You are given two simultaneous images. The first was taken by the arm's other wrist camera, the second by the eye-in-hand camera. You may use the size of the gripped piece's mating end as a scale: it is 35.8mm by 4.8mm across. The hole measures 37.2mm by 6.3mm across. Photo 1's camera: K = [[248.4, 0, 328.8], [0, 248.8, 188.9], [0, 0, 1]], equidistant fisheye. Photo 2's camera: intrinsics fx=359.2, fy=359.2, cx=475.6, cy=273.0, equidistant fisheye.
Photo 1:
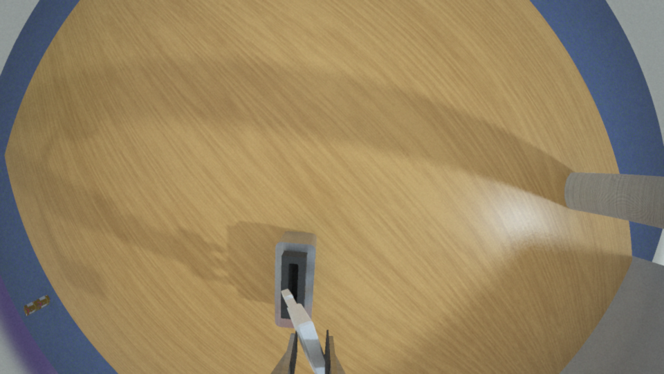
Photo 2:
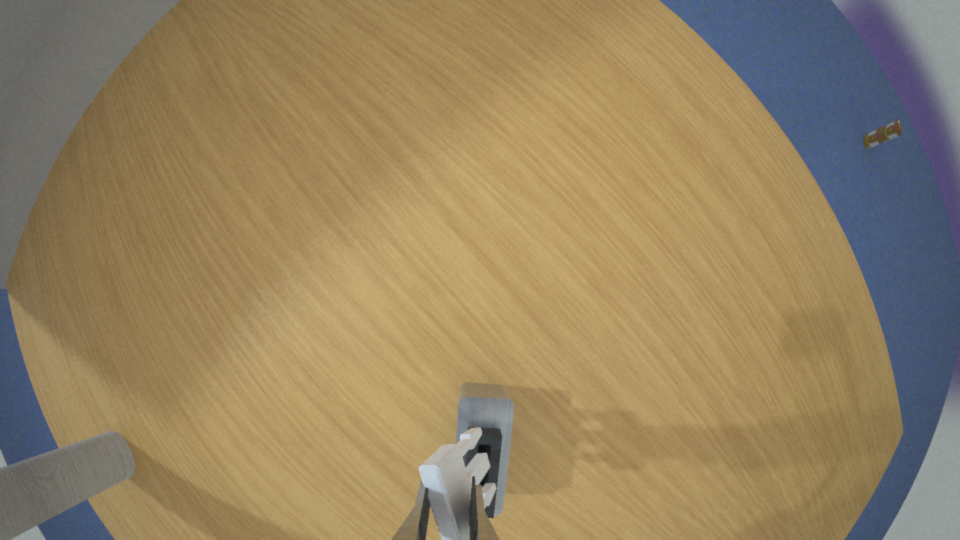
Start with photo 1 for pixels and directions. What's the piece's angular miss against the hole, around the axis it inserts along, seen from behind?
18 degrees counterclockwise

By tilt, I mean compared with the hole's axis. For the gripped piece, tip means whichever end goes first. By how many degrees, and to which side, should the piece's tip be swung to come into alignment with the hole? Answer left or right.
19 degrees, right

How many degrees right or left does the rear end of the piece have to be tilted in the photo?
19° left.

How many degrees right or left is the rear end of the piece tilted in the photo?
19° right.

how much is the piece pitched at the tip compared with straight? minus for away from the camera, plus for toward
-7°

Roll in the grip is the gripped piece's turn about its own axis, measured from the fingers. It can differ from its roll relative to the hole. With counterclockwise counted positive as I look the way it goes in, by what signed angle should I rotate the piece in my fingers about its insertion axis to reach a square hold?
-18°

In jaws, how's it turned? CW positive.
-18°

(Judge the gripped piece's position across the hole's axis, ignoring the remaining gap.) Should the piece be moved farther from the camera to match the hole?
No

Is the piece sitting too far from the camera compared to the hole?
Yes
